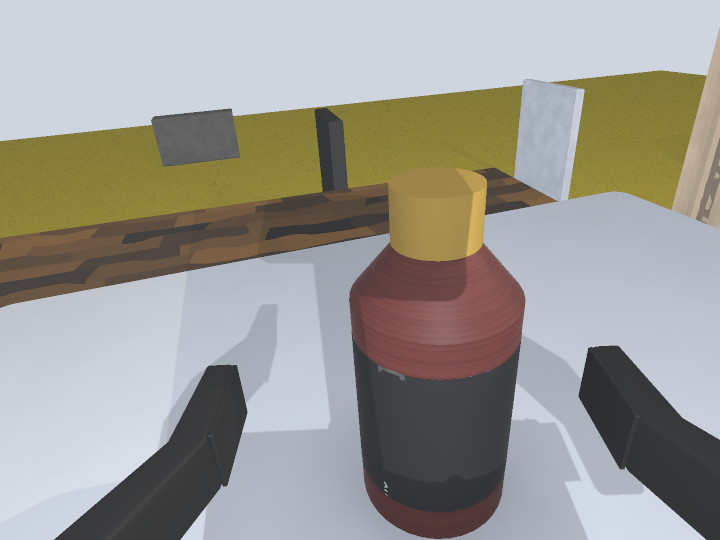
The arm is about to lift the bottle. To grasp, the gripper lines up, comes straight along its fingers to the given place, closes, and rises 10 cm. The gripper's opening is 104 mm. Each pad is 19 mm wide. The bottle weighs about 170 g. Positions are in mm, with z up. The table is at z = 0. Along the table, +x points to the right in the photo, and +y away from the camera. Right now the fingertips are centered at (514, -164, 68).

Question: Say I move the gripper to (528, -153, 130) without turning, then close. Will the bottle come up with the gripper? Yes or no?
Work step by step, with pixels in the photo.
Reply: Open fingertips: (261, 178) and (657, 154)
Their height above the table: 130 mm
Way in: clear.
The fingers overlap it by 5 mm from their tips.
They meet a corner or a slope.
That's too steep for friction to hold.
Answer: No
